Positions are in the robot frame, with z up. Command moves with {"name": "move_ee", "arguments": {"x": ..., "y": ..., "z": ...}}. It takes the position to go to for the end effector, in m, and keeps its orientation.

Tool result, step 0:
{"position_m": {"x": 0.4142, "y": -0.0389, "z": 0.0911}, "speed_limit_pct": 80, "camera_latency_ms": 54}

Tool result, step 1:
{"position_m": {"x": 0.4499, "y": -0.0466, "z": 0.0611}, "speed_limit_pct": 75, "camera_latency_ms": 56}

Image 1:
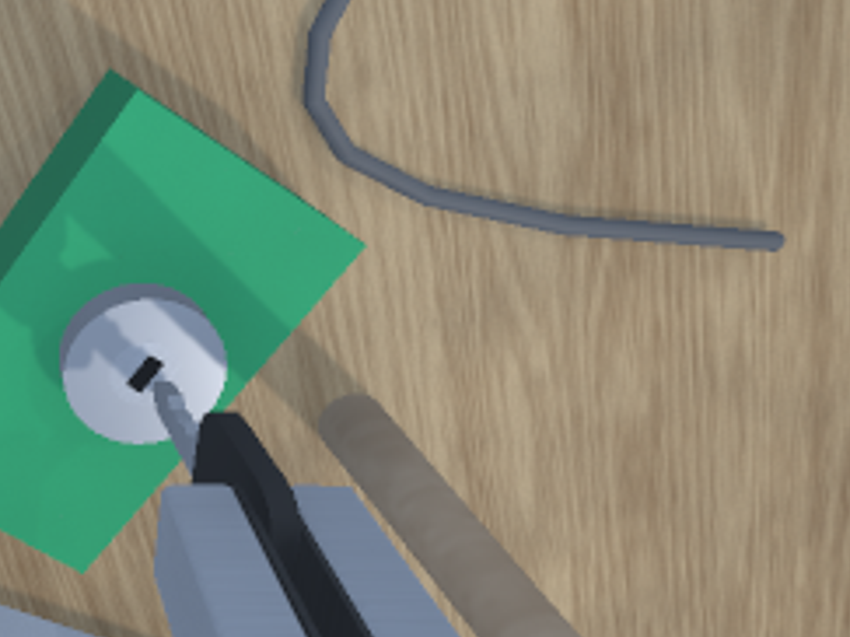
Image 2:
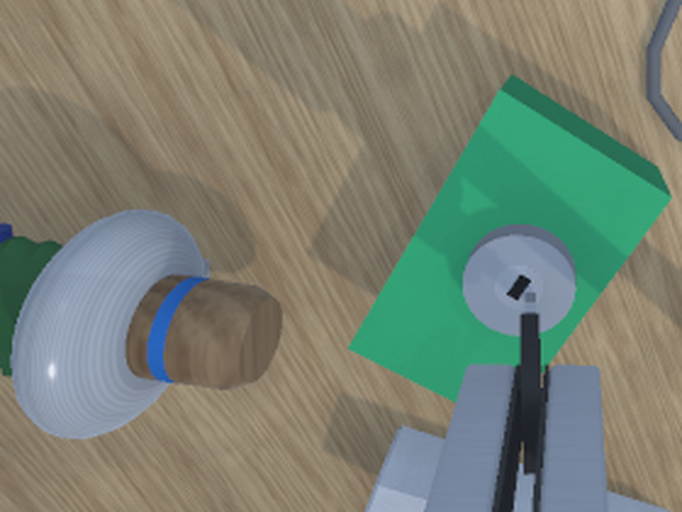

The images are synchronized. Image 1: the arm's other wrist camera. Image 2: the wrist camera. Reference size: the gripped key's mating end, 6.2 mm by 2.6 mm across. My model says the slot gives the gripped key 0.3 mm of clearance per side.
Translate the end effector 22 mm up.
{"name": "move_ee", "arguments": {"x": 0.4499, "y": -0.0466, "z": 0.0831}}

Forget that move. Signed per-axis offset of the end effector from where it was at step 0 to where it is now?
{"x": 0.0357, "y": -0.0077, "z": -0.0300}

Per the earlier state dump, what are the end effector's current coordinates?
{"x": 0.4499, "y": -0.0466, "z": 0.0611}

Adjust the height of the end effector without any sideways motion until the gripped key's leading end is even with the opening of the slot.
{"name": "move_ee", "arguments": {"x": 0.4499, "y": -0.0466, "z": 0.0604}}
